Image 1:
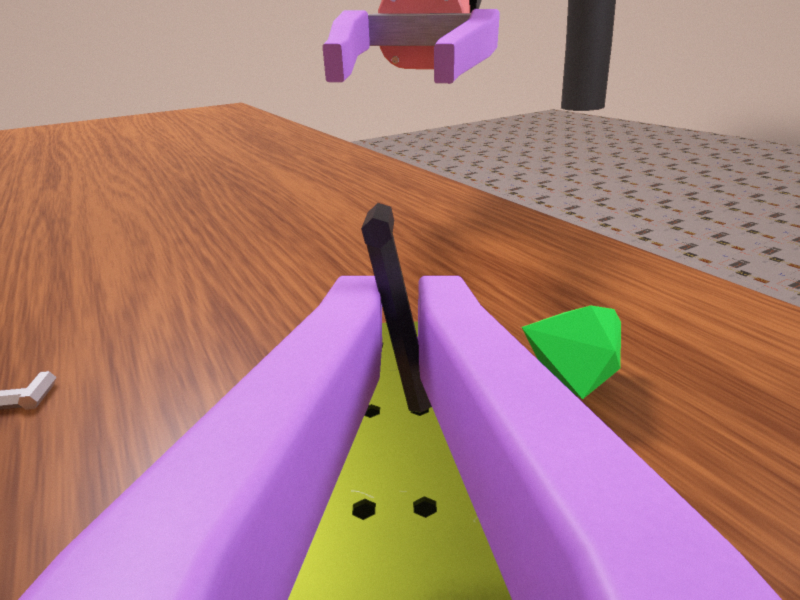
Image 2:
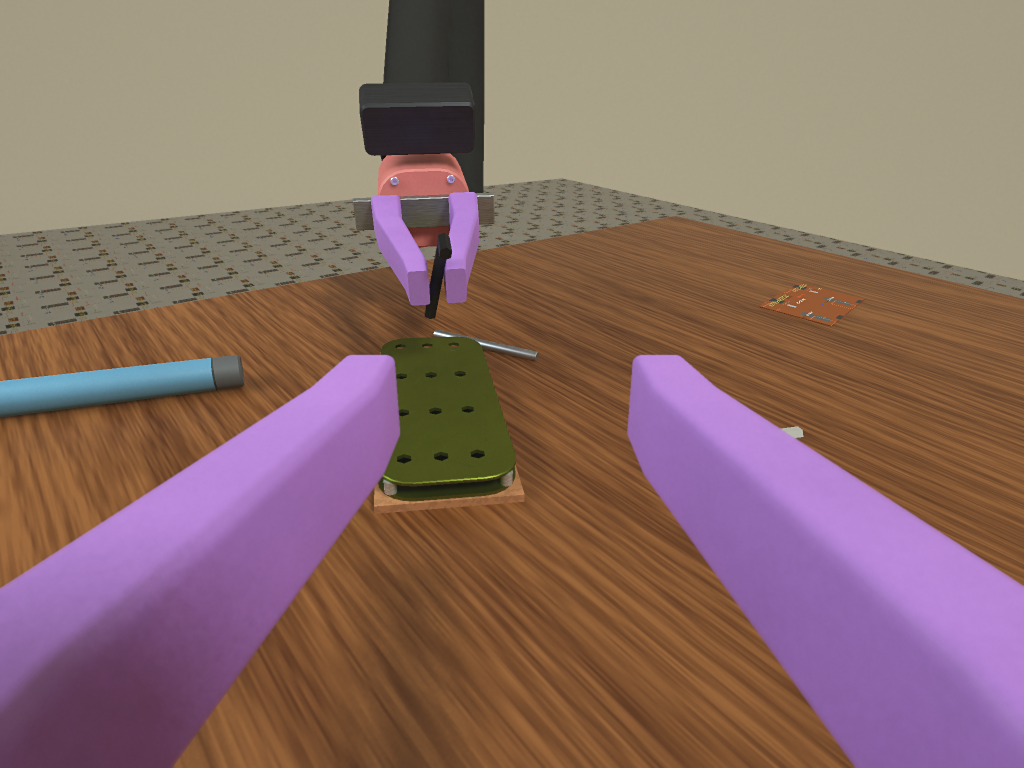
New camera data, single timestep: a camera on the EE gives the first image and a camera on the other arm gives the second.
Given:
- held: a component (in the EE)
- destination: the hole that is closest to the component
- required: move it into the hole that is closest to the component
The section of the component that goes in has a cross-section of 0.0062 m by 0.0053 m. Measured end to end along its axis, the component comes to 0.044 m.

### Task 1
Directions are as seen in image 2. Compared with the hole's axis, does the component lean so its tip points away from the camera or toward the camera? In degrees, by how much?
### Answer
away, 8°
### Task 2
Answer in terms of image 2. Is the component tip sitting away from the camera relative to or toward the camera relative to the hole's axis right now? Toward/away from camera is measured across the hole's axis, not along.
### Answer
away
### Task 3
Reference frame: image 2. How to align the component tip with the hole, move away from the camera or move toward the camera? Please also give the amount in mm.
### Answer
toward, 1 mm
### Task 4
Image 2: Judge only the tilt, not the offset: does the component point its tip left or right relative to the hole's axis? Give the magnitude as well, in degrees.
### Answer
left, 10°
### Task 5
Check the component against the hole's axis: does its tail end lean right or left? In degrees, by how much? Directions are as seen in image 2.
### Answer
right, 10°
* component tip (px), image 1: (420, 406)
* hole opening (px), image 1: (424, 506)
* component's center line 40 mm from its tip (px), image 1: (378, 232)
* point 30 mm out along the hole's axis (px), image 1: (421, 413)
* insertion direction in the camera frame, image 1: [0.05, 0.88, 0.47]
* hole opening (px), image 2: (431, 374)
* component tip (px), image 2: (429, 316)
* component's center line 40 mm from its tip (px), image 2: (443, 242)
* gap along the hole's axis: 33 mm
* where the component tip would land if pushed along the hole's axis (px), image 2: (431, 374)
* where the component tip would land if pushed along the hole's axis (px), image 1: (424, 509)
